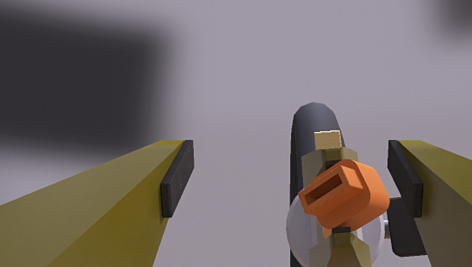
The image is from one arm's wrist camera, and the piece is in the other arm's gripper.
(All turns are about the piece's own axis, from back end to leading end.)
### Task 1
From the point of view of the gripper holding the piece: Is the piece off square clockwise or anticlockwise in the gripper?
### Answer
clockwise
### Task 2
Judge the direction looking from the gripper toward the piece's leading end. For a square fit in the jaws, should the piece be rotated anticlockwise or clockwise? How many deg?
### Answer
anticlockwise, 20.3°
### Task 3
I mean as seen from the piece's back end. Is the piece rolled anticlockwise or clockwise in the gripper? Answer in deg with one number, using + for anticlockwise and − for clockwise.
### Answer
-20.3
